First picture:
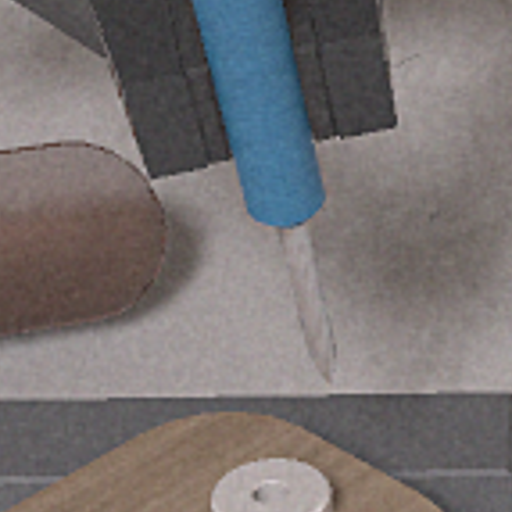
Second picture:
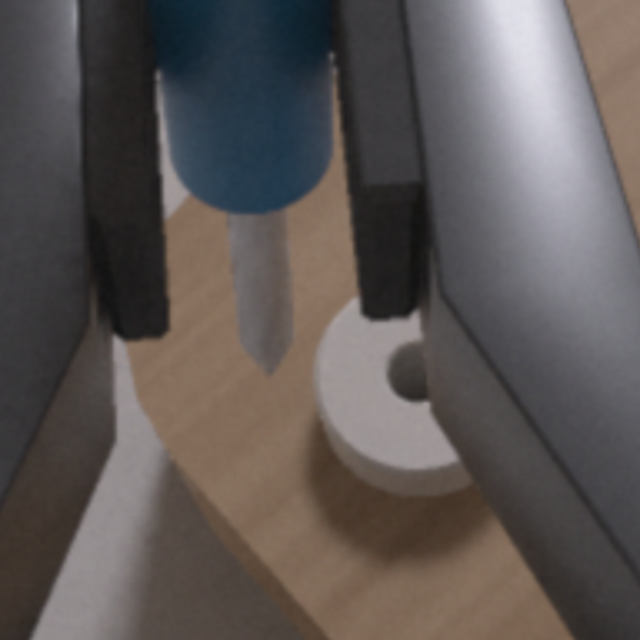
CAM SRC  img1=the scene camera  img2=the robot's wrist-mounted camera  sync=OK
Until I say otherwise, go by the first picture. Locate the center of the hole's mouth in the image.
(270, 491)
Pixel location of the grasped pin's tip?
(330, 383)
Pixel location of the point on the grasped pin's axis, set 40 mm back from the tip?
(247, 40)
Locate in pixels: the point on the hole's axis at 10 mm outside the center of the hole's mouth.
(258, 411)
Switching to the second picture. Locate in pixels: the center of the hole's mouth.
(417, 373)
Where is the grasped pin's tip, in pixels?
(269, 372)
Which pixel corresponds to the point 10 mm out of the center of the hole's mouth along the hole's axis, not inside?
(405, 313)
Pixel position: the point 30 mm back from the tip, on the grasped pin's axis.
(243, 52)
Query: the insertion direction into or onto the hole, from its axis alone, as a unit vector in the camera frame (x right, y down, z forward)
[0.13, 0.40, 0.90]
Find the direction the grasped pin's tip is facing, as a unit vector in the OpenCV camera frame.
[0.04, 0.53, 0.85]
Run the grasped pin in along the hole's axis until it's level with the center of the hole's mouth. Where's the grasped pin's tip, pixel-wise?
(292, 430)
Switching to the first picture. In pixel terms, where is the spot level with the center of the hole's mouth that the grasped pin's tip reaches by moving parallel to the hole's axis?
(340, 466)
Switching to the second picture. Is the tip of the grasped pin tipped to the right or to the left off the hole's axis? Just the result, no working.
Left
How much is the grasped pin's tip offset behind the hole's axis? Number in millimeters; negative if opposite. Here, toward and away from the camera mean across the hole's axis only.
-1.2
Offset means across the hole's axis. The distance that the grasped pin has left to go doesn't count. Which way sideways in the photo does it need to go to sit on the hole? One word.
right
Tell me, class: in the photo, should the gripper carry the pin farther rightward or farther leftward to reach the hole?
It should carry it farther rightward.
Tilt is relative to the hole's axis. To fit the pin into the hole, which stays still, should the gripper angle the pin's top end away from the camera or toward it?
Angle the top end 6 degrees toward the camera.
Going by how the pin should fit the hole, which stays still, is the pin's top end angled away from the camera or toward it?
The top end is angled 6 degrees away from the camera.
